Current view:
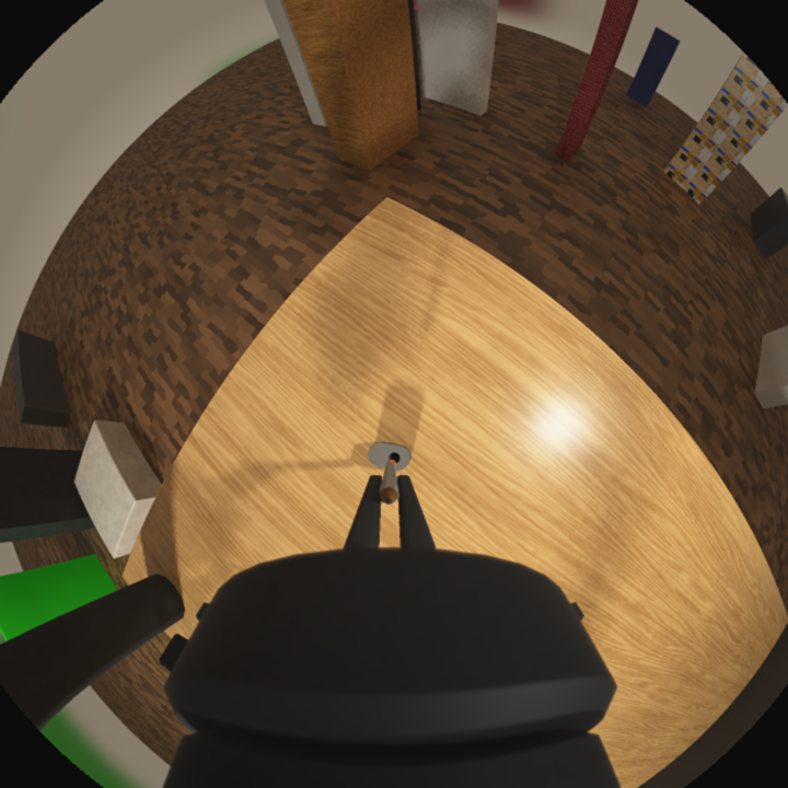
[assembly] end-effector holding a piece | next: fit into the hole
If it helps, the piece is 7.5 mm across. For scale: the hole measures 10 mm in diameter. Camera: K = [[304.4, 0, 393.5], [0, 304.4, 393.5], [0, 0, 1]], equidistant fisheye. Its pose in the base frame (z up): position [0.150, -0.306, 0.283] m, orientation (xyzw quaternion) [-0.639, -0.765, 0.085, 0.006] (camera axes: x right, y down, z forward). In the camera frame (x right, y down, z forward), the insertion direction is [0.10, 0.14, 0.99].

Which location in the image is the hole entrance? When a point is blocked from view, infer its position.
(394, 458)
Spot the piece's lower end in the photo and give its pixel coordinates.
(391, 464)
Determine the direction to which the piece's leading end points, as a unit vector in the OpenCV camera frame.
[0.00, 0.14, 0.99]
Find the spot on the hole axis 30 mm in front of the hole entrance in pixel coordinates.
(390, 460)
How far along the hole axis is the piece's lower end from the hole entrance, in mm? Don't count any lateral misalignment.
Unclear from nearly end-on: about 6 to 32 mm. A look from the side would help.
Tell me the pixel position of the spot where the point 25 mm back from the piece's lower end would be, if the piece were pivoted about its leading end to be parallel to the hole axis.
(387, 467)
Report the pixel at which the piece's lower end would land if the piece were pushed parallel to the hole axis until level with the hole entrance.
(394, 461)
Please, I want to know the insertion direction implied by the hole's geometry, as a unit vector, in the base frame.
[0.00, 0.00, -1.00]
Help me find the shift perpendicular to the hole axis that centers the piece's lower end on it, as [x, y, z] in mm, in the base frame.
[-2.9, -0.8, 0.0]
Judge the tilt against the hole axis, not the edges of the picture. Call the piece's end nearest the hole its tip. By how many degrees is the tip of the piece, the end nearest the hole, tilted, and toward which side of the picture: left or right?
6° to the left
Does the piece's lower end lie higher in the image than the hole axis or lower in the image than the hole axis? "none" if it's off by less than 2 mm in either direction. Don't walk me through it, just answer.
lower
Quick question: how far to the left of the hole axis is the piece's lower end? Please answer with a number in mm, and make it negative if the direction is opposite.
0
